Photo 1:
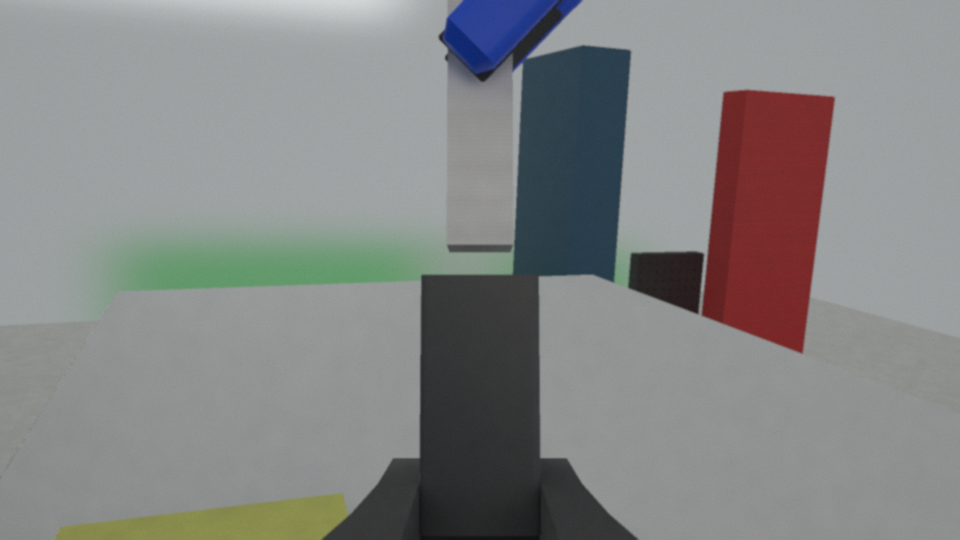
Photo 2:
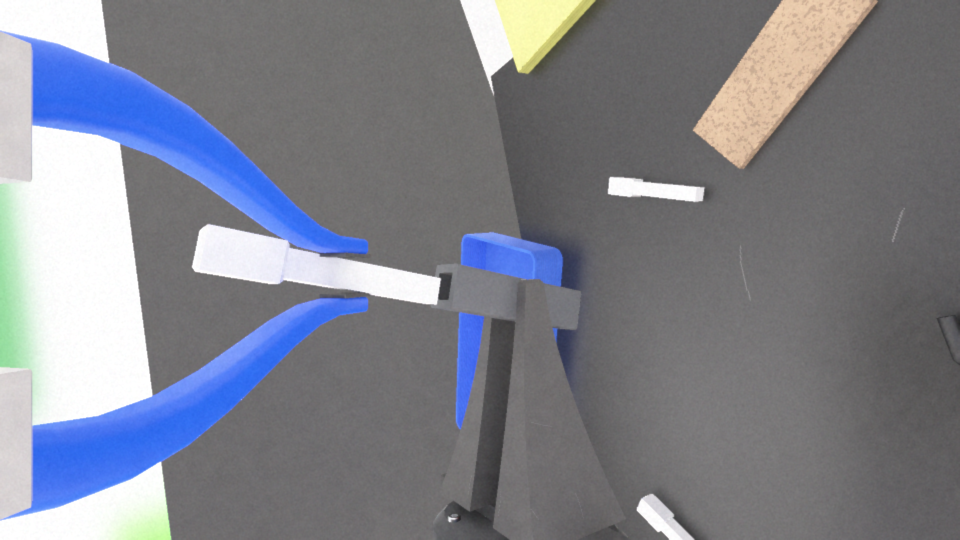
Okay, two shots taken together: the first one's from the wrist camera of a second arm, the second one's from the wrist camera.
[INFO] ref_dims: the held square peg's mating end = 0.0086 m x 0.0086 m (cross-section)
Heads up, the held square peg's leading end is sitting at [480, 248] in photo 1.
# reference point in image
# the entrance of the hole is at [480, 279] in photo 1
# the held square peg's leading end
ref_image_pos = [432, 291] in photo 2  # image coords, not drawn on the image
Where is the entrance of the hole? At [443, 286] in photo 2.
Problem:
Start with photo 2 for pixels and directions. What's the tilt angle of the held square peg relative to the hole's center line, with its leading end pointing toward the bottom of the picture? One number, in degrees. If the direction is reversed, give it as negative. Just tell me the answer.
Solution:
0
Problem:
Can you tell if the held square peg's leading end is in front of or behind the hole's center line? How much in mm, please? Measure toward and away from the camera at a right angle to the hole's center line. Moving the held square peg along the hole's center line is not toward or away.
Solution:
0 mm
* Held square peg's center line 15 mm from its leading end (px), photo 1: [480, 139]
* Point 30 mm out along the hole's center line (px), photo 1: [480, 68]
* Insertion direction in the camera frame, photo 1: [0.00, 1.00, -0.10]
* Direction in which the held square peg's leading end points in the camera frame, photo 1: [0.00, 1.00, -0.10]
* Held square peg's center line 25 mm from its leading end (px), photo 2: [361, 278]
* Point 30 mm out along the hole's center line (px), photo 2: [359, 269]
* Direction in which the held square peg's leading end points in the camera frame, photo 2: [0.84, 0.18, 0.52]
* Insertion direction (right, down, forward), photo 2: [0.84, 0.18, 0.52]
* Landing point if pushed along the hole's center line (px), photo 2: [442, 293]
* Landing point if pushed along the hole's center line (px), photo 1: [480, 277]
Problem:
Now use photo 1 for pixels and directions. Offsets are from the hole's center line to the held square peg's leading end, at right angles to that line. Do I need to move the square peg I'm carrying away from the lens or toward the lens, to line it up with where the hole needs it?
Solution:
I need to move it away from the lens.
